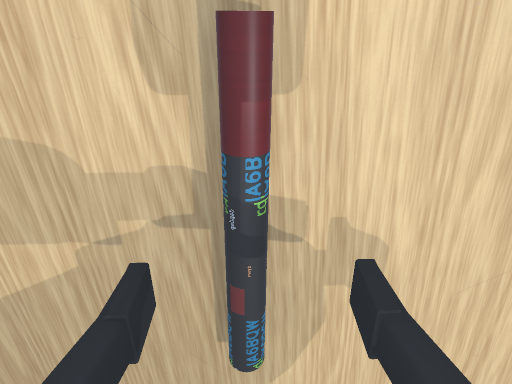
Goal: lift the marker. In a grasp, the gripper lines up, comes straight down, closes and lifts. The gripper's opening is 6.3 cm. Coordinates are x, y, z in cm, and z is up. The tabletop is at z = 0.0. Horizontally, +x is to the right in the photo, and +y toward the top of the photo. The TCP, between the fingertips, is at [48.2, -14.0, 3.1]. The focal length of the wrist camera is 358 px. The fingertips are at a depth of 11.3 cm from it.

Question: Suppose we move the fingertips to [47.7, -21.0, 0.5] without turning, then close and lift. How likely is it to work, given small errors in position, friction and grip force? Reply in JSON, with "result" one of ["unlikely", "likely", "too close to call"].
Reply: {"result": "too close to call"}

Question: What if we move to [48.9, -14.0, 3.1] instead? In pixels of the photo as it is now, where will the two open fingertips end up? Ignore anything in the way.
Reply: [176, 284] and [375, 280]
